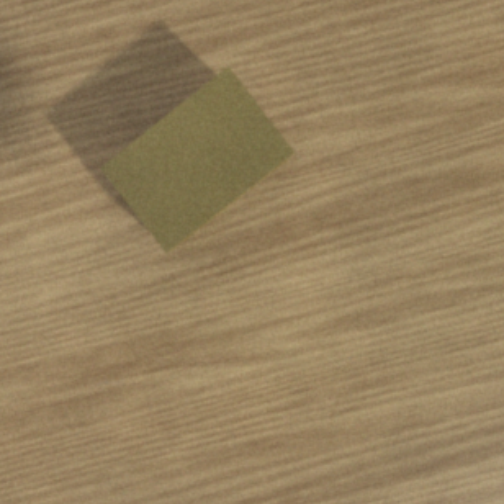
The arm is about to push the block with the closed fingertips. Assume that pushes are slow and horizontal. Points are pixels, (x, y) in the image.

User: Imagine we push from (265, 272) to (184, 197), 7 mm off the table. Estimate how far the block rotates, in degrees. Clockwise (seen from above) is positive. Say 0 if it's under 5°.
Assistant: 30
